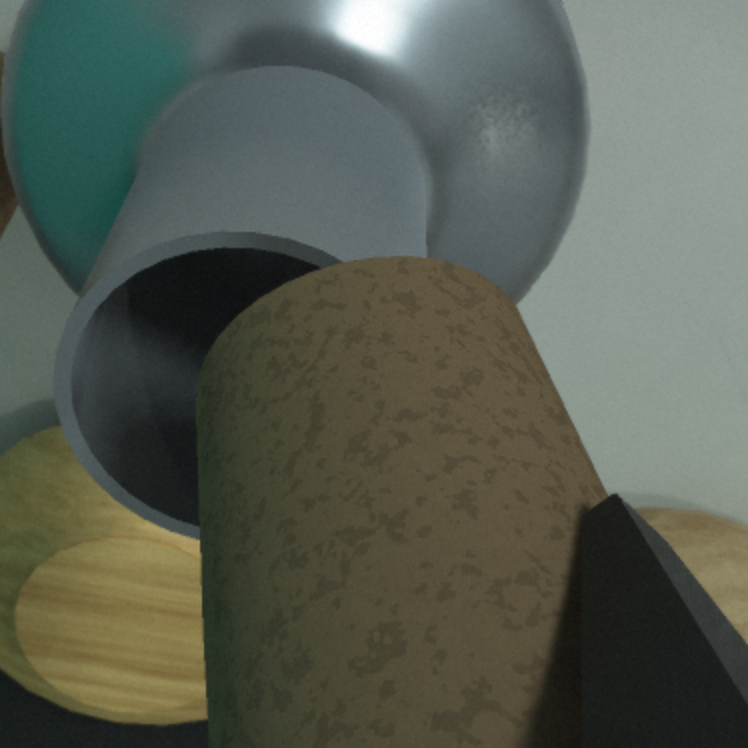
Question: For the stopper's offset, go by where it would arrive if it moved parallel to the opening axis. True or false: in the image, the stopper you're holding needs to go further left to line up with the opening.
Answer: True
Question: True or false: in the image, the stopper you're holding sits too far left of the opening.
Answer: False
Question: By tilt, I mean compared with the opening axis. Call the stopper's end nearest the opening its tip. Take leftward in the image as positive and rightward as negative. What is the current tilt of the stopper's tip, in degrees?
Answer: 15°
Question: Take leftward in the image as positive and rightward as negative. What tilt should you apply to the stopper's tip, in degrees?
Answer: -15°
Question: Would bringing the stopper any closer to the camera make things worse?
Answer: Yes
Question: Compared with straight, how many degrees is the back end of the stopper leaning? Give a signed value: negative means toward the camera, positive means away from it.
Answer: +14°
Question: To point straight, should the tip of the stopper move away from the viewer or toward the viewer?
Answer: away
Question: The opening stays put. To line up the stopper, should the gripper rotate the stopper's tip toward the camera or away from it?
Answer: Rotate the tip 14° away from the camera.
